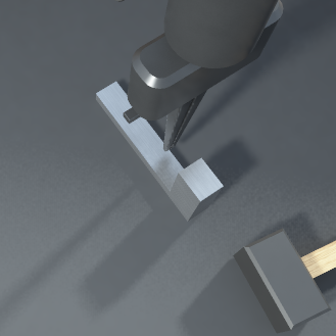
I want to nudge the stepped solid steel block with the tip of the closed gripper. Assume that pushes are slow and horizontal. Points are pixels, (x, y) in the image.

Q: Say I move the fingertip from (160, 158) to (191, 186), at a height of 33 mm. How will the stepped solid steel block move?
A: It slides along with almost no turn.
